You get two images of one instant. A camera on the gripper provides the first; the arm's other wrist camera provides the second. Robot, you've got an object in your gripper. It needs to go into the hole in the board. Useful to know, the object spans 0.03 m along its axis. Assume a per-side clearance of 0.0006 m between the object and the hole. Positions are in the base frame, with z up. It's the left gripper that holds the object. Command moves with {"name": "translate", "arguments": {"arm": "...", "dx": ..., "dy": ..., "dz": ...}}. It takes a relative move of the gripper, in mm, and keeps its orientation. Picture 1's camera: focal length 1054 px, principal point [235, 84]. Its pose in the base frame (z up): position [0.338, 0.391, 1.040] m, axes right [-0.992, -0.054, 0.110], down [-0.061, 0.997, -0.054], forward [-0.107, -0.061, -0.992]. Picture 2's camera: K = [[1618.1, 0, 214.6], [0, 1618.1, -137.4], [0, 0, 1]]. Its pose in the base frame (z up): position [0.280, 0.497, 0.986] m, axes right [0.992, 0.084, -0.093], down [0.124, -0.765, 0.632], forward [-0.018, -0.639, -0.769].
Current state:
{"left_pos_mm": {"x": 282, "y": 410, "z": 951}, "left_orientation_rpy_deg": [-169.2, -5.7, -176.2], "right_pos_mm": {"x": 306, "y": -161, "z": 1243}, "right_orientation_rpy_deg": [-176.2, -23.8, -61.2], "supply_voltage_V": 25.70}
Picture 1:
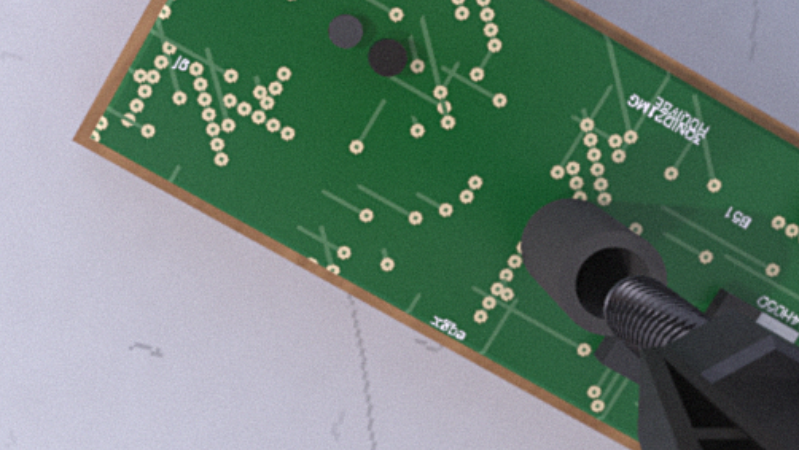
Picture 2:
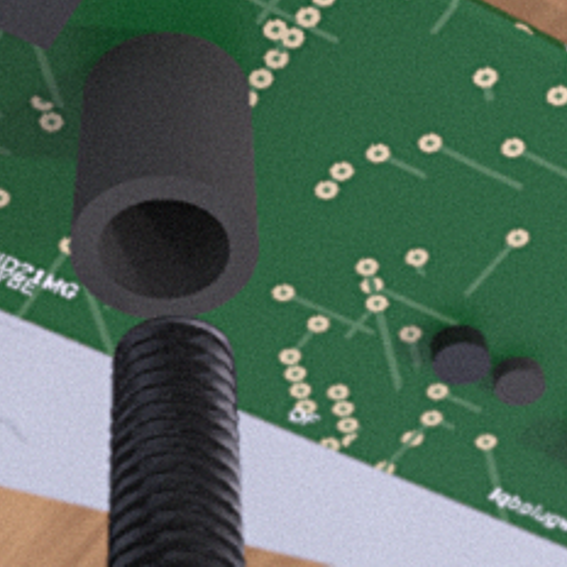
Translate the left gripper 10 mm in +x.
{"name": "translate", "arguments": {"arm": "left", "dx": 10, "dy": 0, "dz": 0}}
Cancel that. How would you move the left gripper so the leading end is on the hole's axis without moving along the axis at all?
{"name": "translate", "arguments": {"arm": "left", "dx": -1, "dy": 0, "dz": 0}}
